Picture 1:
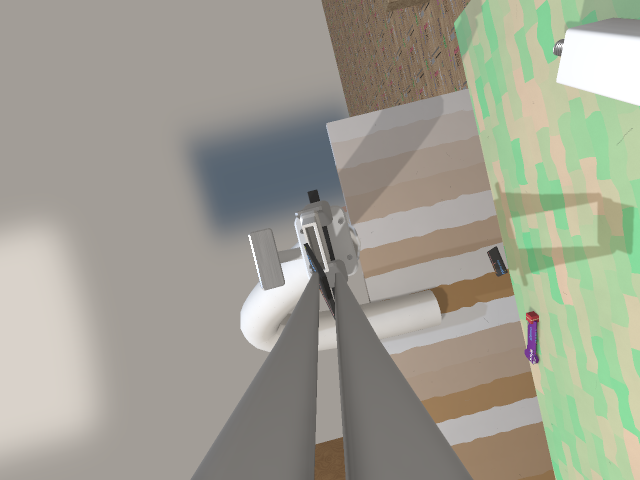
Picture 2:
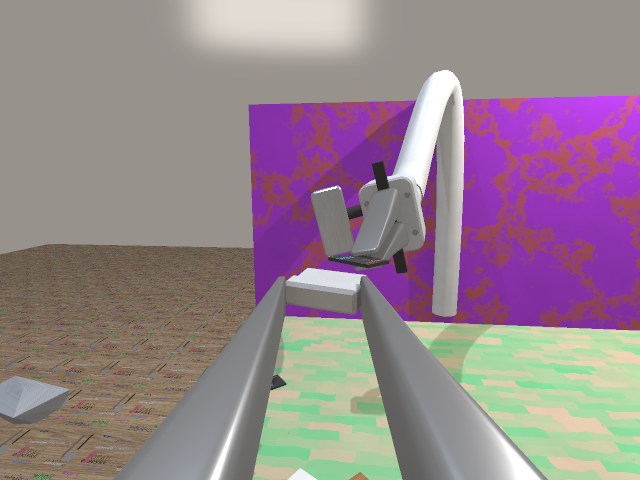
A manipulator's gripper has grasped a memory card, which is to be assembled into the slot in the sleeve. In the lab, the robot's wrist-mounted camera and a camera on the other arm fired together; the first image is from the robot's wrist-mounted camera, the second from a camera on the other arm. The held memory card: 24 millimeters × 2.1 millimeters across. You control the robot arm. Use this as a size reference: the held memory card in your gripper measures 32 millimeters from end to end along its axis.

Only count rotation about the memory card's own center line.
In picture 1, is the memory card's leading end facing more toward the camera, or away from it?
Away

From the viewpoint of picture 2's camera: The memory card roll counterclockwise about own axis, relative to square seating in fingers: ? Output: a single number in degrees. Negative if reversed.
-15

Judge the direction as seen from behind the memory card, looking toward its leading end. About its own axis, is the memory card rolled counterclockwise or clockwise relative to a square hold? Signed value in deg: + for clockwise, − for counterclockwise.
-15

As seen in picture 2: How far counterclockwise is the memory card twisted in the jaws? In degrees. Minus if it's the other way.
-15
